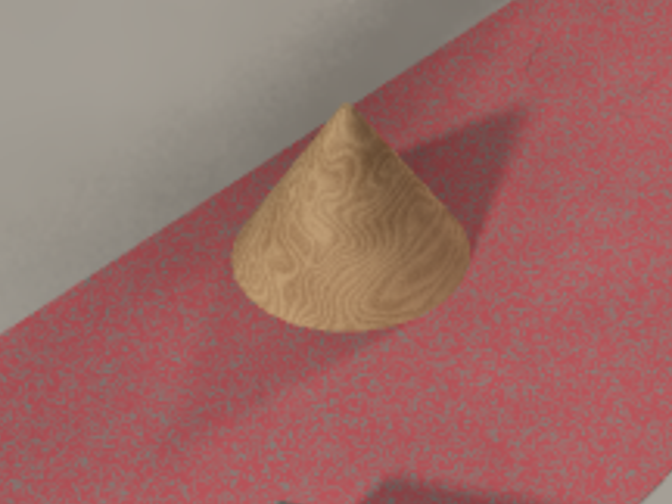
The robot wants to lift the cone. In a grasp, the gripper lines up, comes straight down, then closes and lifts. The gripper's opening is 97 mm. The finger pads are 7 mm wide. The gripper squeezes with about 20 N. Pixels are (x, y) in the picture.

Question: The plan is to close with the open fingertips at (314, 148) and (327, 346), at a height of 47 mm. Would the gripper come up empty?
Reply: Yes.
